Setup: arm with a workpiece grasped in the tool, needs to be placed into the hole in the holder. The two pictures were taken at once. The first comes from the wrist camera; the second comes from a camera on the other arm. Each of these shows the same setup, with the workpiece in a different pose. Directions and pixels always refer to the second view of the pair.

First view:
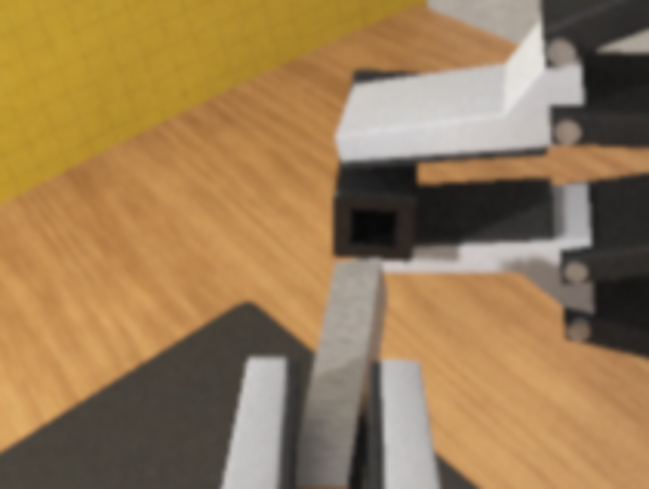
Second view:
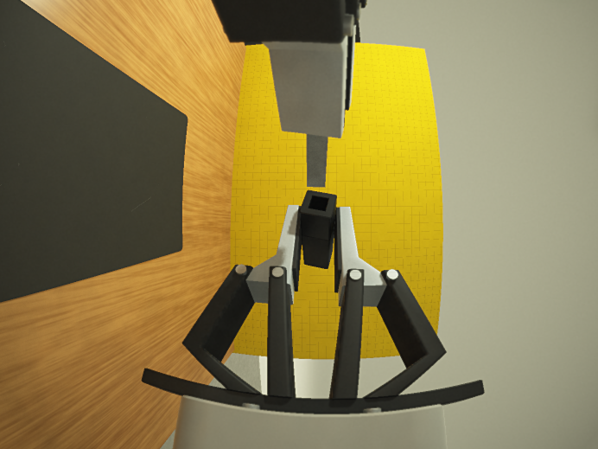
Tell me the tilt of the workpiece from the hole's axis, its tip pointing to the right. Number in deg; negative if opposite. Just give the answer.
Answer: -1

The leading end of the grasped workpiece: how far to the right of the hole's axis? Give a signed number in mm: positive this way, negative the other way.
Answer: -1

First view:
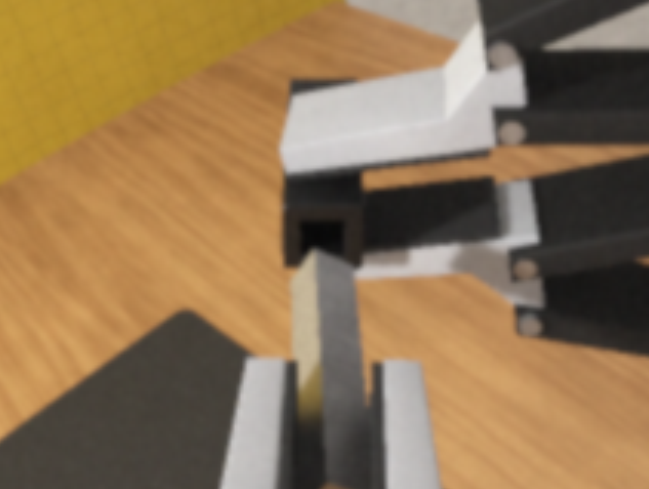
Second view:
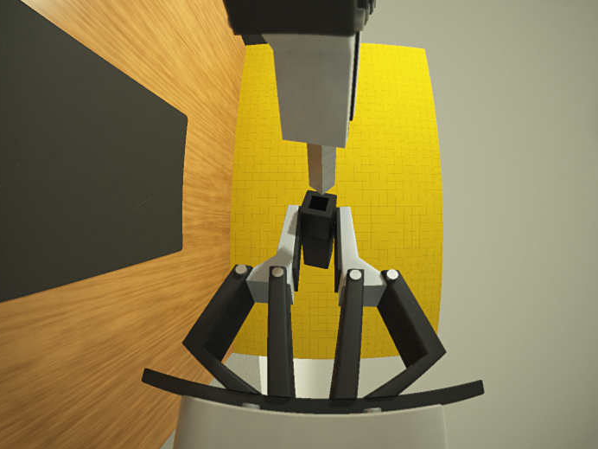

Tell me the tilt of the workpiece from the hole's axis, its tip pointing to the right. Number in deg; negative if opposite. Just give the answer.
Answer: 1

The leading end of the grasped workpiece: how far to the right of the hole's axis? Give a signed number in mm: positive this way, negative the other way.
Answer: 1

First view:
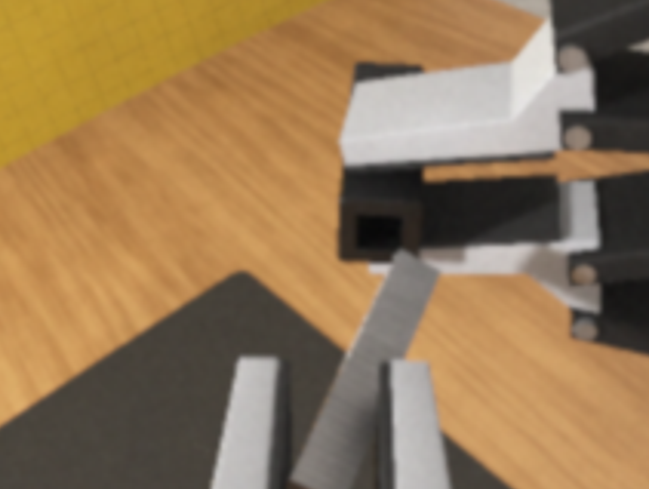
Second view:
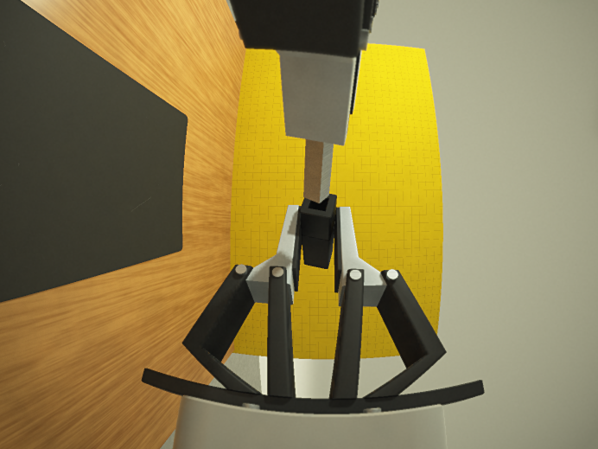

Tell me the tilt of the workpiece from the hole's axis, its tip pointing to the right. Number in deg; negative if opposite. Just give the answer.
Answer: -3

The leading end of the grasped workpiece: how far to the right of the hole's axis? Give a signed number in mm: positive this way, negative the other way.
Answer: -1

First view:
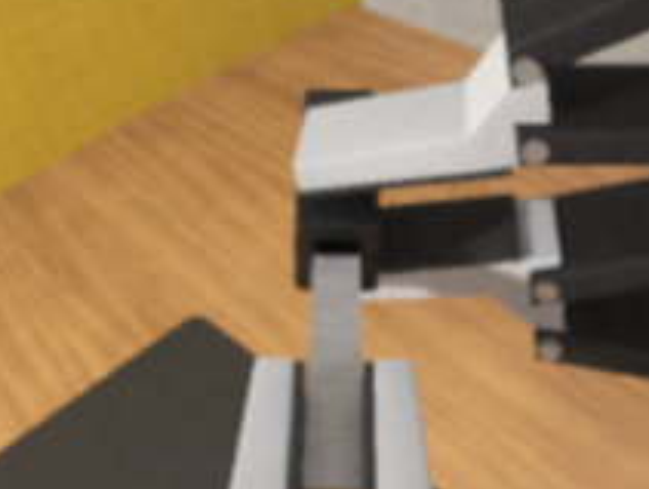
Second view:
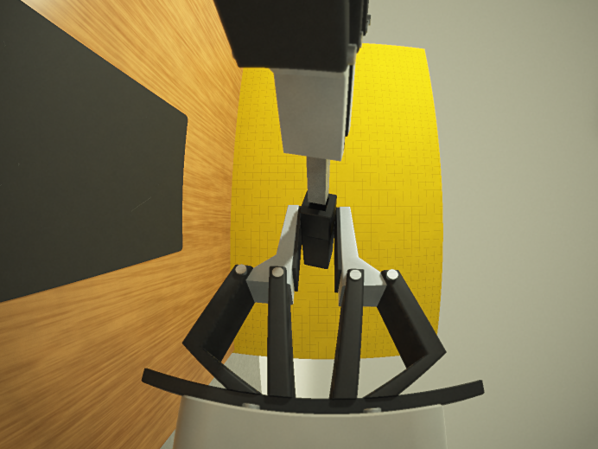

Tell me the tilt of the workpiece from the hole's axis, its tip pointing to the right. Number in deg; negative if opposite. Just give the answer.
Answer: 0

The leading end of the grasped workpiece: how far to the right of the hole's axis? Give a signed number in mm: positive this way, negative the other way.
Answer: 0

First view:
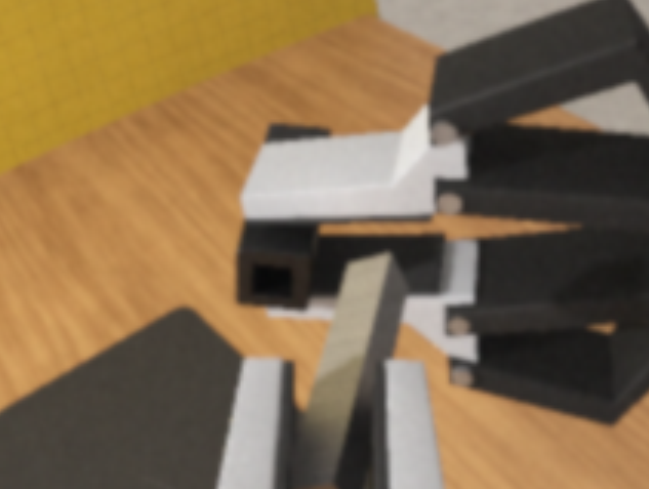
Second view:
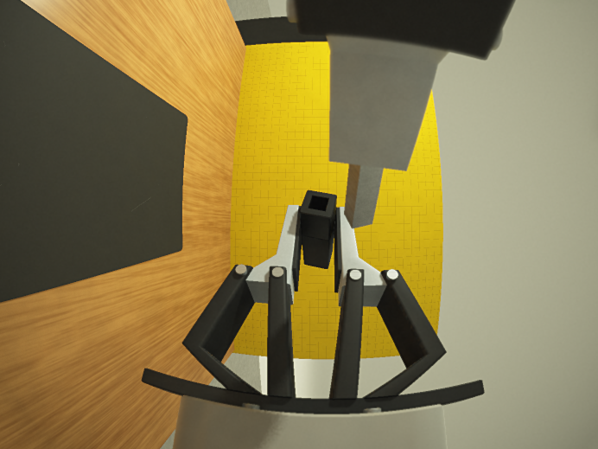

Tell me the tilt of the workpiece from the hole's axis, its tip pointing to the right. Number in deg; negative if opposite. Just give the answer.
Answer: 0

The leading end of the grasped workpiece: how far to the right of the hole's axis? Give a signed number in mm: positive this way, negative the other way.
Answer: 17
